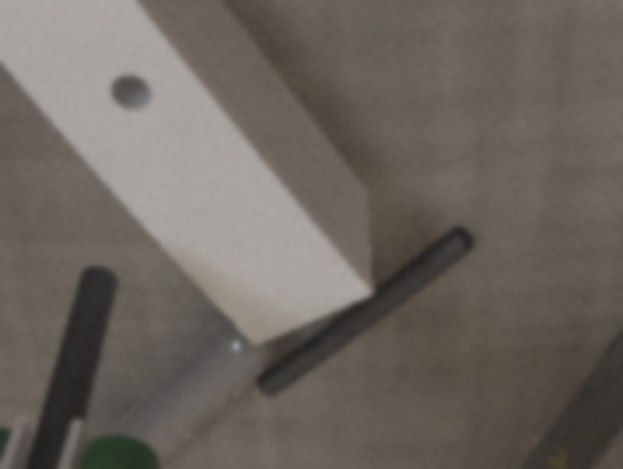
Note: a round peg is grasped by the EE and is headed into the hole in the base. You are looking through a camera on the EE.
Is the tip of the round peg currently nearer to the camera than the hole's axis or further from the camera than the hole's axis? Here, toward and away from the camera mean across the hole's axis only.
further

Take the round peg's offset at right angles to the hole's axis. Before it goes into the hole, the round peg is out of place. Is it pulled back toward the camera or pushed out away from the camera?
Pushed out

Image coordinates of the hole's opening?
(130,92)

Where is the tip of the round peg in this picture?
(100,277)

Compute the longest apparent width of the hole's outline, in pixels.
42 px

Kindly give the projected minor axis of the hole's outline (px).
35 px

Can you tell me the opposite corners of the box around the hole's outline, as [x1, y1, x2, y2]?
[110, 74, 151, 110]

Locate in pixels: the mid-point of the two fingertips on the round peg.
(60,461)

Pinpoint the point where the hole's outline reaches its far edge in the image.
(126,109)

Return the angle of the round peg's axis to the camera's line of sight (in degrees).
43.5°

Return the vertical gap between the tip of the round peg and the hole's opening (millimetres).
11 mm

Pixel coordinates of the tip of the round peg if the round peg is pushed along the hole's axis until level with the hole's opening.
(114,225)
